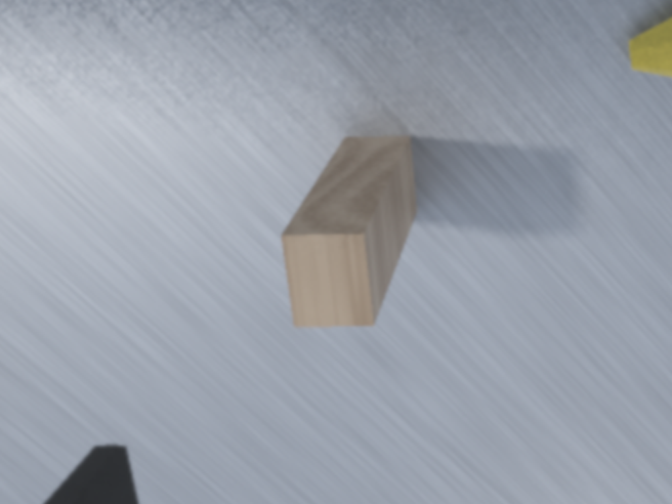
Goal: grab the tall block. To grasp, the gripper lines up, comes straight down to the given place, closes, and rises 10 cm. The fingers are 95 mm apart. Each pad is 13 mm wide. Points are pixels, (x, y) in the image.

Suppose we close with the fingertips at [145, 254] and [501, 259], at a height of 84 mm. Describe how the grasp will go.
The fingers miss it, and close on air.
